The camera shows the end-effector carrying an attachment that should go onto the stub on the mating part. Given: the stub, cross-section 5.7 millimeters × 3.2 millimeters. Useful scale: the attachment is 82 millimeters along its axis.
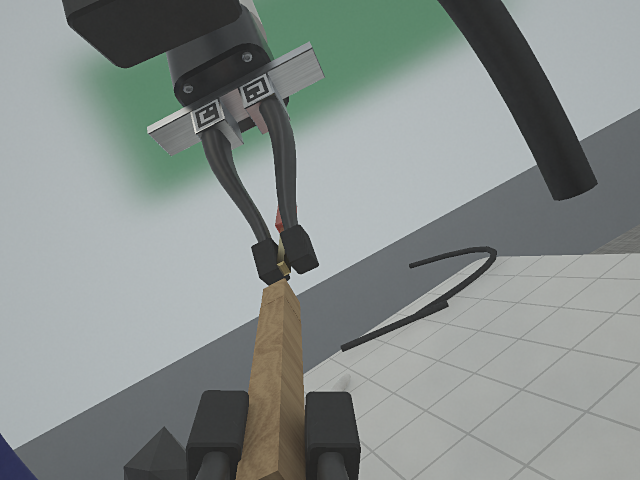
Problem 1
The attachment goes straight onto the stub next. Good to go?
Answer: Yes. It's lined up and straight, so guide it straight on.
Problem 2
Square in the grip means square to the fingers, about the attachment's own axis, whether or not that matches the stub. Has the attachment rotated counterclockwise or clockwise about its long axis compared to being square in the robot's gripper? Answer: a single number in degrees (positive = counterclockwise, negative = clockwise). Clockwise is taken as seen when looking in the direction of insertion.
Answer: 31
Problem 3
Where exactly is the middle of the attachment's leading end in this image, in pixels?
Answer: x=281, y=296
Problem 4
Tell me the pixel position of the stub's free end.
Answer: x=283, y=269
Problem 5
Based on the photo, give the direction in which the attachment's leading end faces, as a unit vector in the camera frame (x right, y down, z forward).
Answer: [-0.06, -0.31, 0.95]
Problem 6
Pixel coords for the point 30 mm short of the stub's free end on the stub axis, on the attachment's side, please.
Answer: x=281, y=303
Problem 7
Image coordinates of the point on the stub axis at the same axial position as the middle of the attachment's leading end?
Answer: x=282, y=296
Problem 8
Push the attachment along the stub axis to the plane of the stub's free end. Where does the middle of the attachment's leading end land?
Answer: x=283, y=269
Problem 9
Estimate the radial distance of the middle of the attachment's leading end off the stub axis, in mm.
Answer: 0
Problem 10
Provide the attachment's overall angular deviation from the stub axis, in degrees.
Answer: 0
